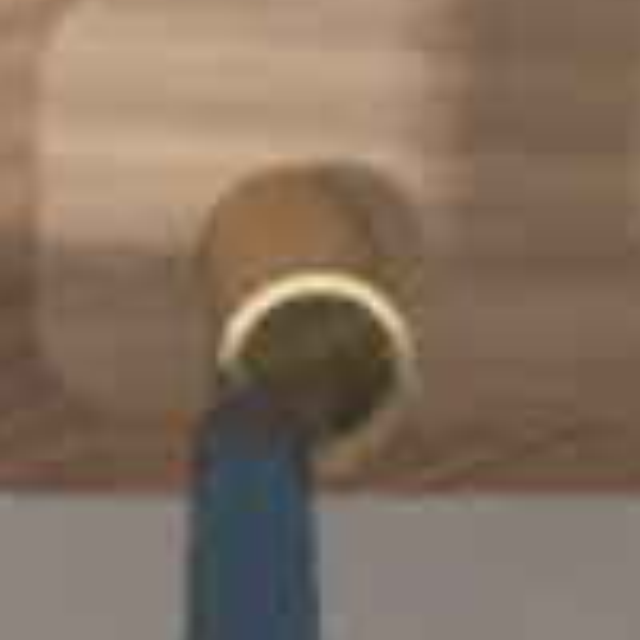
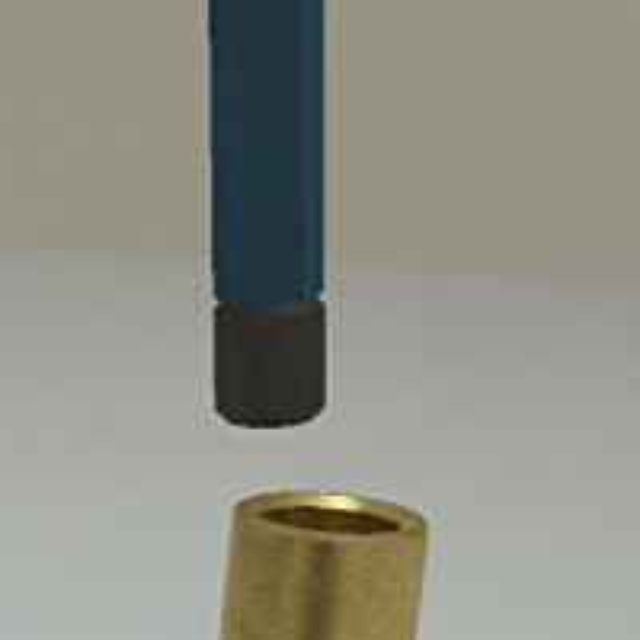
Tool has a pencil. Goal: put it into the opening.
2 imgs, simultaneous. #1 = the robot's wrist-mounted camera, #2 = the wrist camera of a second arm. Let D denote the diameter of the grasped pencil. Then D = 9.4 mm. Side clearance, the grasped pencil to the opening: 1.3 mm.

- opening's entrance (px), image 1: [316, 374]
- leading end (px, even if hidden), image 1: [251, 441]
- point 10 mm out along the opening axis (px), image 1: [326, 413]
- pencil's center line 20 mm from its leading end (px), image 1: [251, 556]
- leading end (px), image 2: [269, 418]
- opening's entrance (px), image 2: [331, 513]
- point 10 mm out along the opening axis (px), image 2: [345, 397]
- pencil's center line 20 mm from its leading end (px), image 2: [268, 182]
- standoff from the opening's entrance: 7.2 mm
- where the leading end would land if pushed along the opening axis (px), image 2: [260, 501]
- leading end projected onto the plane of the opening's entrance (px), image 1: [246, 413]

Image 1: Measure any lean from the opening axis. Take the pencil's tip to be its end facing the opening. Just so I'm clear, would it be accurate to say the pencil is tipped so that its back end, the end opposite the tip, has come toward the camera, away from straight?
No

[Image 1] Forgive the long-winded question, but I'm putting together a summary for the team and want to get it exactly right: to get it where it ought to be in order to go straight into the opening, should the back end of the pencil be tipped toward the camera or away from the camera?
Toward

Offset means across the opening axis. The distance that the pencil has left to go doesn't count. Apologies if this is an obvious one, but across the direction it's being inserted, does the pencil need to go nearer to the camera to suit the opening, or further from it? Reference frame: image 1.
nearer

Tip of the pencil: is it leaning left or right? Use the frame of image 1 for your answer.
Right.

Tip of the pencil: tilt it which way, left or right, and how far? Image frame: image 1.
4° to the left

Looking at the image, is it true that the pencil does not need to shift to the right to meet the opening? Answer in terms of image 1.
No
